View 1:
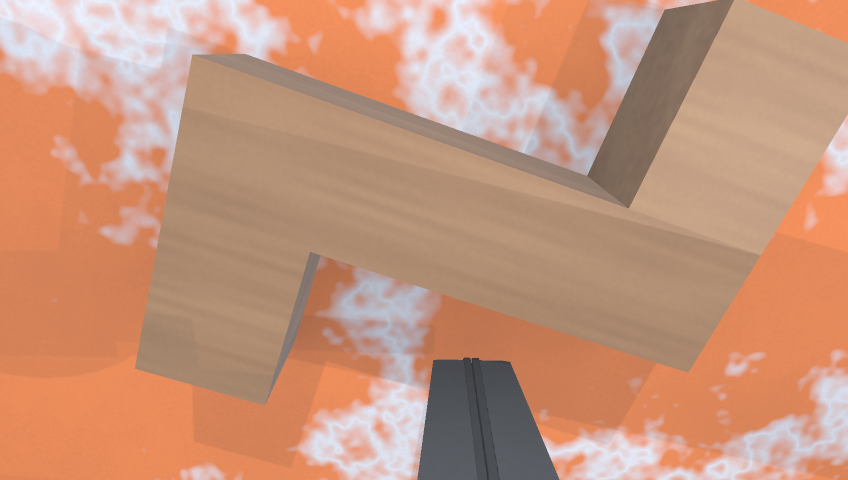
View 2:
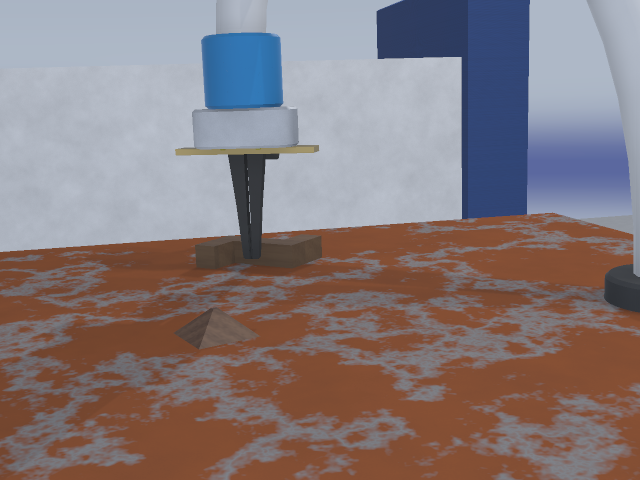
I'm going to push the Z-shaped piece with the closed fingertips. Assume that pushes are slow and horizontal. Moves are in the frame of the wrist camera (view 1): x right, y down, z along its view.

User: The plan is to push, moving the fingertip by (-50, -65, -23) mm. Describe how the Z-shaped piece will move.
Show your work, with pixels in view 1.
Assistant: The push goes from (470, 372) to (170, 3).
In view 1, it goes mostly up.
The center of mass is at (462, 210).
The push's line passes left of the center of mass.
Pushing up, left of the center of mass, turns it clockwise.
Answer: It slides, and turns clockwise by about 40° (seen from above).
